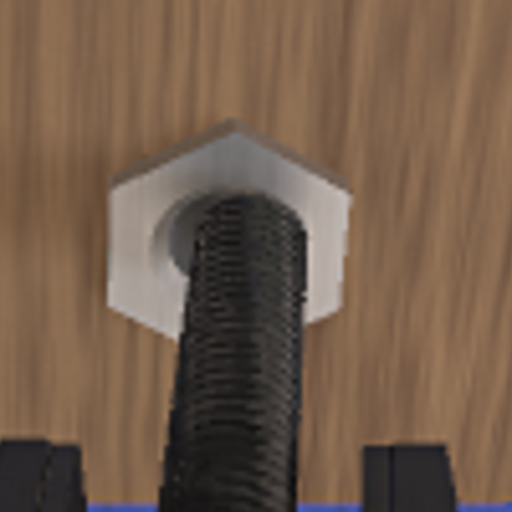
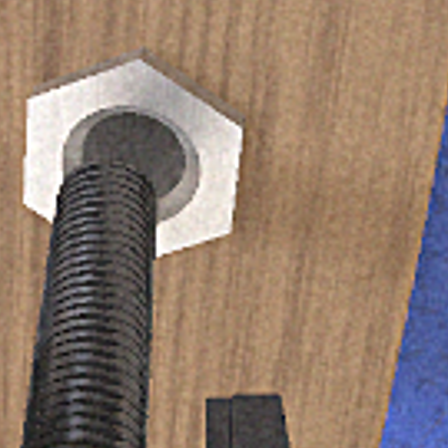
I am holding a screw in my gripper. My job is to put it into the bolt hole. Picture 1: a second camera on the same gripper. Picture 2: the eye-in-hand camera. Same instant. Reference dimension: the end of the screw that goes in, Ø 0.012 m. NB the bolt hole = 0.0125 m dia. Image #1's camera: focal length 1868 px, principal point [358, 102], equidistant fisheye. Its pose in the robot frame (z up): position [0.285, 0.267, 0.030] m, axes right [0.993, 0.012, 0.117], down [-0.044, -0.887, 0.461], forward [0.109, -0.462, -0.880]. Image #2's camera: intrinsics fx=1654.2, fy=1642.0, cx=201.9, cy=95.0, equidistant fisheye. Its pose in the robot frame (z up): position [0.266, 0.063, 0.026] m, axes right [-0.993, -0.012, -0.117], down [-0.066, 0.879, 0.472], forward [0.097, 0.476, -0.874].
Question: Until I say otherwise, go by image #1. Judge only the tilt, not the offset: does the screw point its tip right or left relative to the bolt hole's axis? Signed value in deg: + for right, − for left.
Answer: 7
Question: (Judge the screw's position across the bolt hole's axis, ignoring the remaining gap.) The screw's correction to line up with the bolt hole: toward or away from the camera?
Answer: Away
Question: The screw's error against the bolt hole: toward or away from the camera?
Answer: Toward
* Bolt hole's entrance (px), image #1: [227, 251]
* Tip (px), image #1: [251, 239]
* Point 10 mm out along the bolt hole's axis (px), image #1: [233, 303]
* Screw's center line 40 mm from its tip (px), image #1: [229, 487]
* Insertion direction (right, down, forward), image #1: [-0.12, -0.46, 0.88]
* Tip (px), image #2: [107, 199]
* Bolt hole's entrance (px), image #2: [130, 167]
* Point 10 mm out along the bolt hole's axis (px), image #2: [116, 212]
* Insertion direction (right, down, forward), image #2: [0.12, -0.47, 0.87]
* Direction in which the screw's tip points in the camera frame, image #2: [0.00, -0.47, 0.88]
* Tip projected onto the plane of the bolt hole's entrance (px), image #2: [110, 187]
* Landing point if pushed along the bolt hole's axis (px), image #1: [249, 226]
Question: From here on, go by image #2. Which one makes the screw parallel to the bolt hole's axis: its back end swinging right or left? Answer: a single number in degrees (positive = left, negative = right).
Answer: 6
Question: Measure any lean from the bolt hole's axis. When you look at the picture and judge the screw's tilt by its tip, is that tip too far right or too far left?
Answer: The tip is too far left.
